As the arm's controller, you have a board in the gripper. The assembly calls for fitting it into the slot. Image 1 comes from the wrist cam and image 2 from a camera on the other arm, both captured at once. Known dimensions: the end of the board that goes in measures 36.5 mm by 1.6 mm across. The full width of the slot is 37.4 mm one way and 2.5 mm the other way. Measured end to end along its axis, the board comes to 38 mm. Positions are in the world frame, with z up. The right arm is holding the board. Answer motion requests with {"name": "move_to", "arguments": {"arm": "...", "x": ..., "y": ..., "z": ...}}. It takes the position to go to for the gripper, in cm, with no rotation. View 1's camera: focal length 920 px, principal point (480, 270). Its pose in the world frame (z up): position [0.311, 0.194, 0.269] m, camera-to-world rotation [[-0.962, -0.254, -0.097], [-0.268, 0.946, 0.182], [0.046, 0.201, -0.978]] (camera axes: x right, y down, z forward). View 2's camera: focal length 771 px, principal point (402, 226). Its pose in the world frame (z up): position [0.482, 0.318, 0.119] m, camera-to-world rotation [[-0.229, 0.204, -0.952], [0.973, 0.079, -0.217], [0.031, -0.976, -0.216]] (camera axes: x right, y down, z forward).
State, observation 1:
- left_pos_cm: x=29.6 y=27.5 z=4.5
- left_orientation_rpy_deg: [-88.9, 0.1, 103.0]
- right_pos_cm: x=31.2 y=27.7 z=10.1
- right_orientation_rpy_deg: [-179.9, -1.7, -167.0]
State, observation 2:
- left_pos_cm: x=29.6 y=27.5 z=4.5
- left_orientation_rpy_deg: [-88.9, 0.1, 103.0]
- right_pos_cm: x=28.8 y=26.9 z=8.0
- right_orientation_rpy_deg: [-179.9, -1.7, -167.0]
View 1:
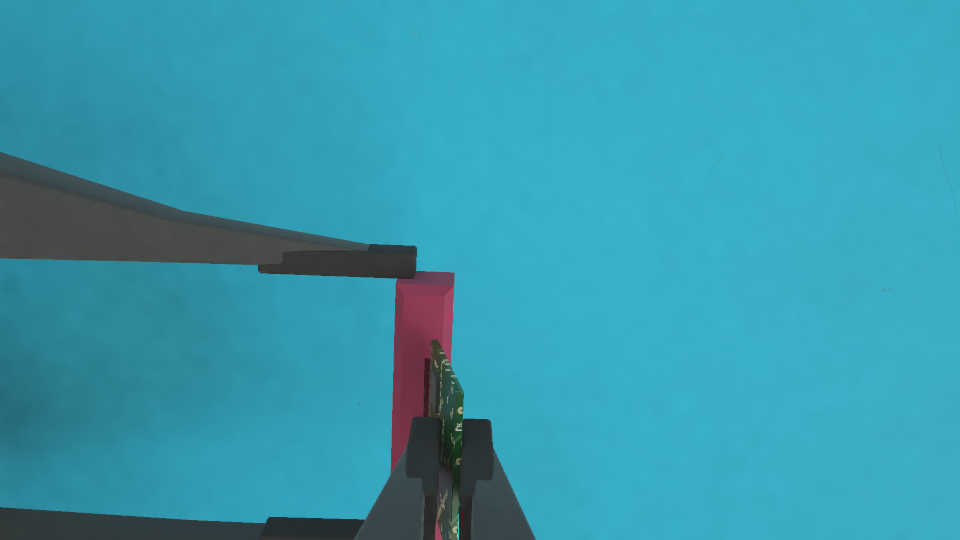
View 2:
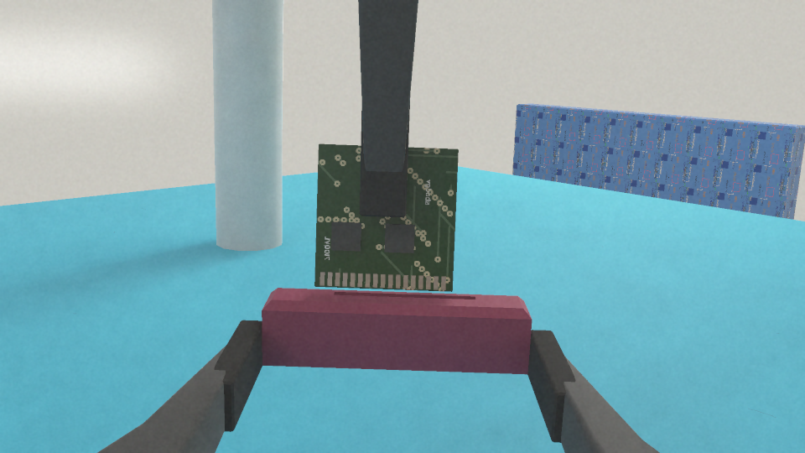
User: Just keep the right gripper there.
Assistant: {"name": "move_to", "arguments": {"arm": "right", "x": 28.8, "y": 26.9, "z": 8.0}}
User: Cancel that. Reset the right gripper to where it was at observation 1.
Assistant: {"name": "move_to", "arguments": {"arm": "right", "x": 31.2, "y": 27.7, "z": 10.1}}
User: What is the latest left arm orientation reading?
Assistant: [-88.9, 0.1, 103.0]
